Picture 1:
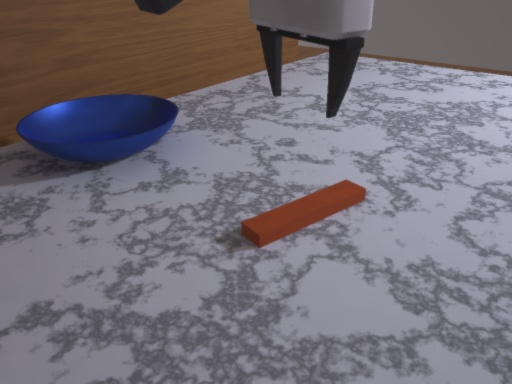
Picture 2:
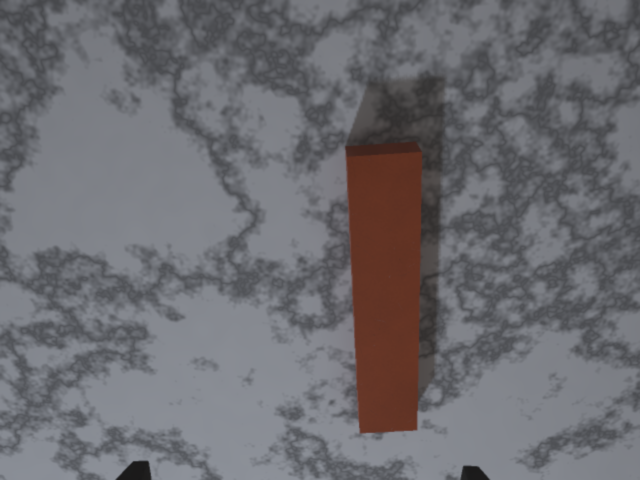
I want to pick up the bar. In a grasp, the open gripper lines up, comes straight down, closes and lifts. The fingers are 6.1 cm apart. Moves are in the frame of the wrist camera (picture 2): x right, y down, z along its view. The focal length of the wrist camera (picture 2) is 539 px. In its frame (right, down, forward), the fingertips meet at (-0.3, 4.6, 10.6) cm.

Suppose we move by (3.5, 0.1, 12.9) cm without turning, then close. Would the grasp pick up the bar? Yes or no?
Yes
